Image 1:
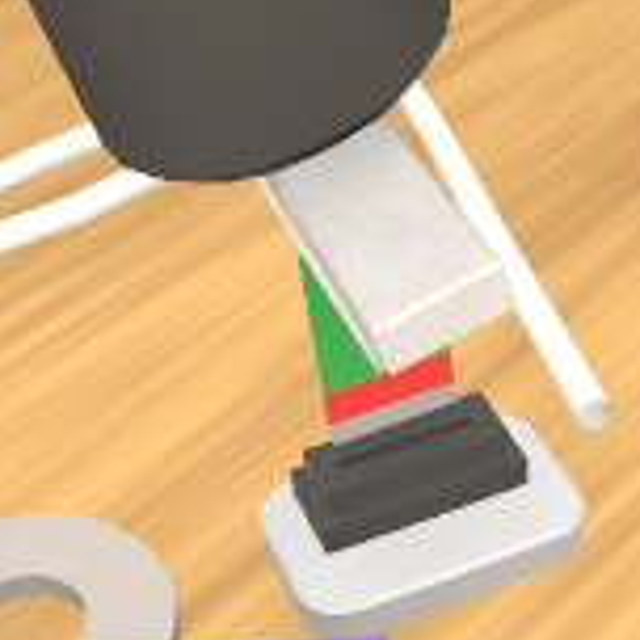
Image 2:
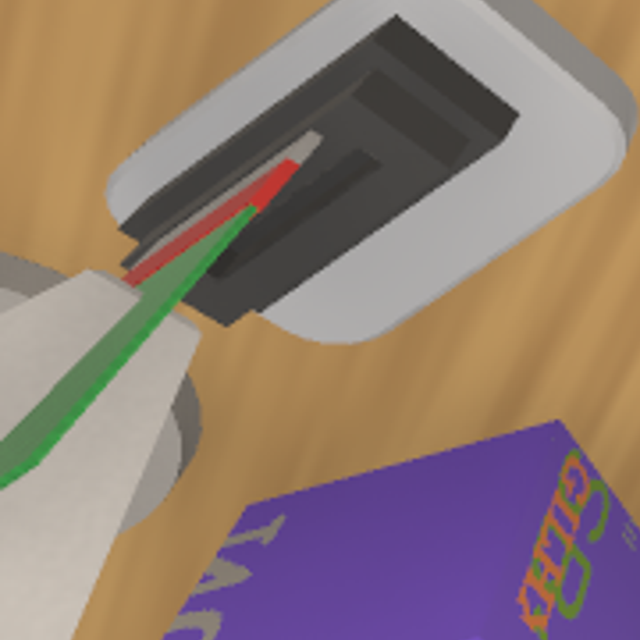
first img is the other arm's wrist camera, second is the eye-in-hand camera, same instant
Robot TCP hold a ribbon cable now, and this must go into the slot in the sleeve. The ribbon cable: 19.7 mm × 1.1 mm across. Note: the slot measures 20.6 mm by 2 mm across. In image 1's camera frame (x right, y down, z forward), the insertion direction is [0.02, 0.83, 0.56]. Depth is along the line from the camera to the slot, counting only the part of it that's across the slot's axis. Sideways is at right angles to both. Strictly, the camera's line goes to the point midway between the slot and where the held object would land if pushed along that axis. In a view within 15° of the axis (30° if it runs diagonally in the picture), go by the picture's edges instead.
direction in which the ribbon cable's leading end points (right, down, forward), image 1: [0.04, 0.82, 0.58]
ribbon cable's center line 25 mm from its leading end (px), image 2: [34, 416]
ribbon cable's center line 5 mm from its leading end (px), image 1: [390, 396]
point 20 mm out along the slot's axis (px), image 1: [393, 335]
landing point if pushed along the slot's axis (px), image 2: [241, 187]
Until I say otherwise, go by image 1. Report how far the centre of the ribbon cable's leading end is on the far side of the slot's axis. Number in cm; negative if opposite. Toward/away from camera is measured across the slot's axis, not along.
0.40
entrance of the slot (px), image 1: [405, 440]
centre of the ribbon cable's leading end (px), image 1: [394, 421]
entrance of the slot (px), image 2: [285, 217]
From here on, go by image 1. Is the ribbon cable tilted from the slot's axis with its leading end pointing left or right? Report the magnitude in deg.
right, 2°
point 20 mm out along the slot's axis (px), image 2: [149, 381]
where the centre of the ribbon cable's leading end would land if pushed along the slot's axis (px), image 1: [394, 423]
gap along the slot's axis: 0.05 cm
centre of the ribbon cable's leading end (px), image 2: [238, 191]
